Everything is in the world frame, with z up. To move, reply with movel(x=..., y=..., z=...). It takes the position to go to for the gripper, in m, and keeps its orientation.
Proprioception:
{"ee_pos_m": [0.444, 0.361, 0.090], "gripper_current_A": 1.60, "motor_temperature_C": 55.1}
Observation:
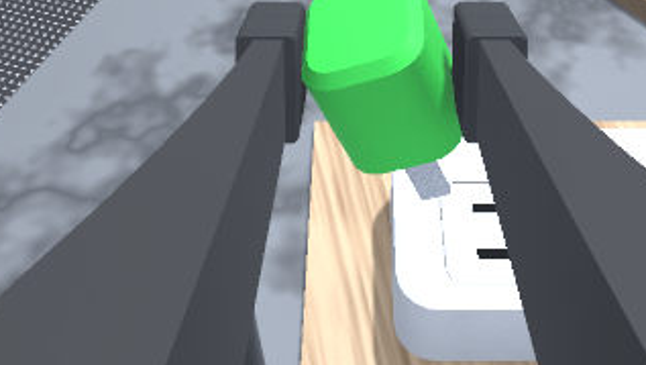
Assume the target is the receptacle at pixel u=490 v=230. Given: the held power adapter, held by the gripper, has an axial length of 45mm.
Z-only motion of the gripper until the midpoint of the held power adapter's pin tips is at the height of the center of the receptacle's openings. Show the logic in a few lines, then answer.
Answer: Now at [0.444, 0.361, 0.090]
Move by [0.000, 0.000, -0.033]
x: 0.444 + 0.000 = 0.444
y: 0.361 + 0.000 = 0.361
z: 0.090 - 0.033 = 0.057
=> movel(x=0.444, y=0.361, z=0.057)
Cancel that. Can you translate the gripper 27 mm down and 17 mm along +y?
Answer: movel(x=0.444, y=0.378, z=0.063)
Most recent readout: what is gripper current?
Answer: 1.60 A
